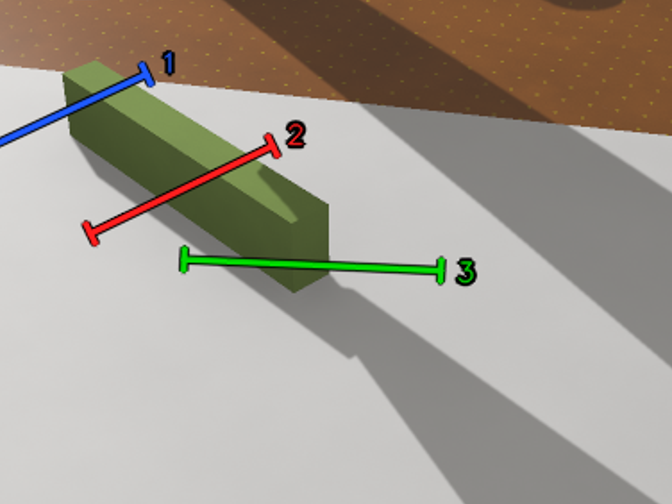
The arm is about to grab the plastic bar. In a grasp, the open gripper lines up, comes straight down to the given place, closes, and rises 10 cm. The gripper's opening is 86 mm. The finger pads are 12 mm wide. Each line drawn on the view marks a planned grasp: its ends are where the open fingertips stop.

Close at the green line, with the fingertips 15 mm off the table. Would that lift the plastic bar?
No
